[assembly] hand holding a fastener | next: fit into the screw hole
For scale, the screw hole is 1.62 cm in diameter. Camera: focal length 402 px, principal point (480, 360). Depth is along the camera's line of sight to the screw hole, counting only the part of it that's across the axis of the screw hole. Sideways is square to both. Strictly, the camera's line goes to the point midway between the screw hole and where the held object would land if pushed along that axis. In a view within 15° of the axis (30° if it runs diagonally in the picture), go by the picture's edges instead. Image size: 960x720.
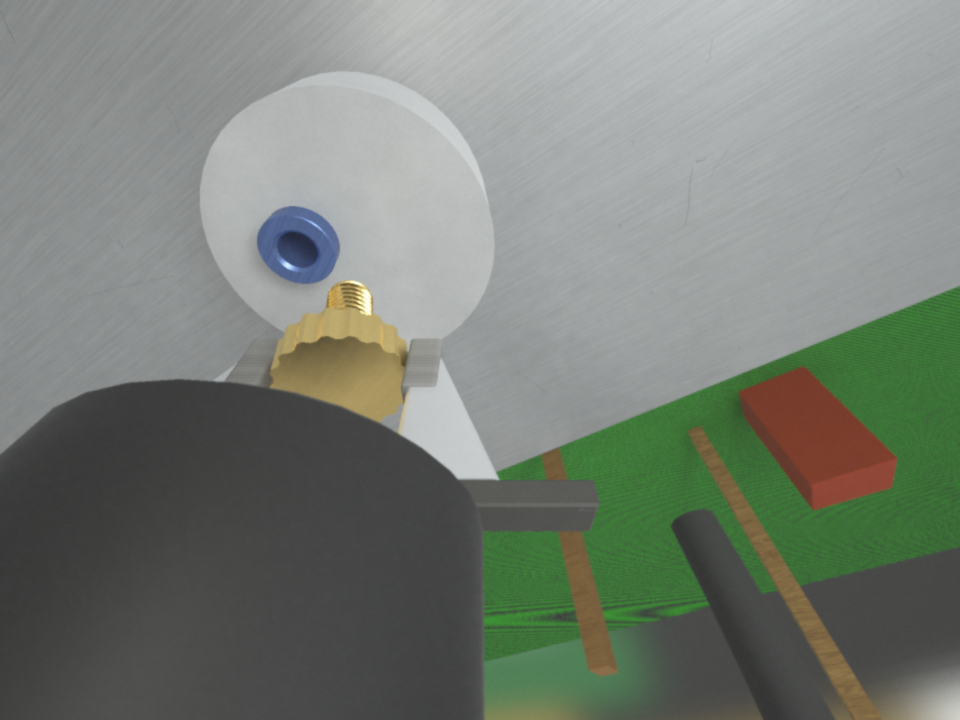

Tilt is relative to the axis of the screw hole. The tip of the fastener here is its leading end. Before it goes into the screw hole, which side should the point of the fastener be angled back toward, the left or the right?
It should be angled back toward the right.

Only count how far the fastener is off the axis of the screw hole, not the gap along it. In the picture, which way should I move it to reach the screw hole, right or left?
left

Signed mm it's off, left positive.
-24.3 mm

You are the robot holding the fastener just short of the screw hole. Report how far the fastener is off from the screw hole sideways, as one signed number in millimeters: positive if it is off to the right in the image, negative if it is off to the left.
+24.3 mm
